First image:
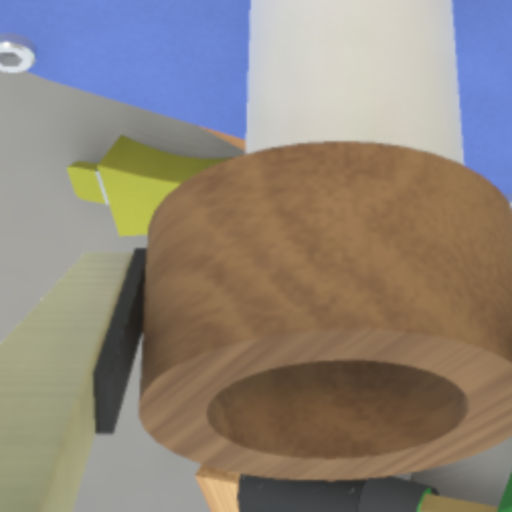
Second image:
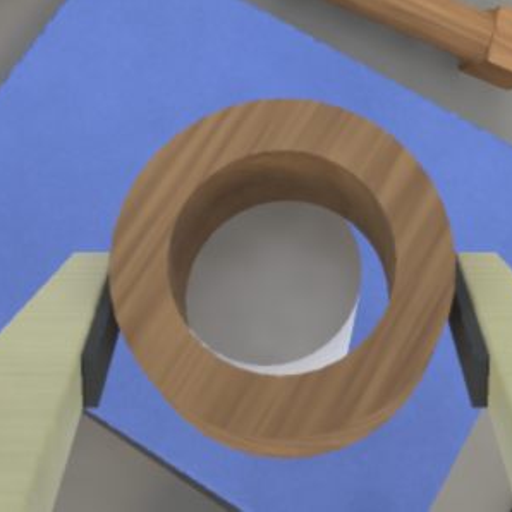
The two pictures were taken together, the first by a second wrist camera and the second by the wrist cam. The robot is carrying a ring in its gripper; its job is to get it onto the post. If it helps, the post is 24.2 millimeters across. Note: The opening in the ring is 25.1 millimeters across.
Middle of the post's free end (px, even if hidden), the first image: (356, 240)
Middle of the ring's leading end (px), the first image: (331, 235)
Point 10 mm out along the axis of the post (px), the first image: (357, 327)
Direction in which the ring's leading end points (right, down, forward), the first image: [-0.03, -0.80, 0.60]
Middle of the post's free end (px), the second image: (266, 268)
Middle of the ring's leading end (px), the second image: (286, 298)
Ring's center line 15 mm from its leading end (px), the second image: (282, 267)
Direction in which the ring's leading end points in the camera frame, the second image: [0.03, 0.42, 0.91]
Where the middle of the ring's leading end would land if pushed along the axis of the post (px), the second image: (286, 301)
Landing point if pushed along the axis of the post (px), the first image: (331, 222)

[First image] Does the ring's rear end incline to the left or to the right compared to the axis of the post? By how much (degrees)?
Right, 1°

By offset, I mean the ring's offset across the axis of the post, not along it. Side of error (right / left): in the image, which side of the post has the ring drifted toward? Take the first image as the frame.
Left

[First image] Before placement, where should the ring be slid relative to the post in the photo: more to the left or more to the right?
It should be slid more to the right.

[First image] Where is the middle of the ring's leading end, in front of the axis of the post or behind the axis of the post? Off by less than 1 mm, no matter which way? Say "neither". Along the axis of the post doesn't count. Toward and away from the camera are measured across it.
In front
